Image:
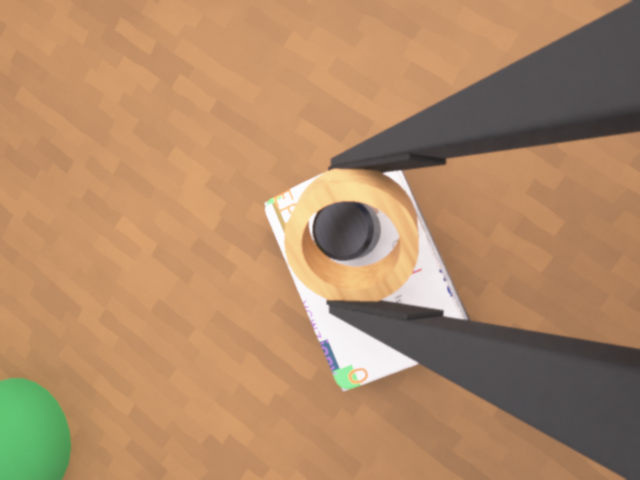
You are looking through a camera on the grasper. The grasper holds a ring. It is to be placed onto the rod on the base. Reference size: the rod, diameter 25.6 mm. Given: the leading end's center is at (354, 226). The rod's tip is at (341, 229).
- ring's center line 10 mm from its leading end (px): (352, 238)
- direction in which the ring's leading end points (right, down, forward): [0.14, -0.43, 0.89]
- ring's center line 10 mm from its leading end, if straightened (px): (348, 225)
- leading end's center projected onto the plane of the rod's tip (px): (365, 227)
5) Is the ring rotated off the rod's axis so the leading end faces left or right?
left
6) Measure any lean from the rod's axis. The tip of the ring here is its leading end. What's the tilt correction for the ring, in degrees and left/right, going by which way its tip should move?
6° right
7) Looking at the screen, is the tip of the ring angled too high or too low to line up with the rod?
Too high
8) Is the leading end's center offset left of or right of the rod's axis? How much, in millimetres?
9.8 mm right
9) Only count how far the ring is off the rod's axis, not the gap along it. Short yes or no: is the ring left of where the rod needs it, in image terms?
No
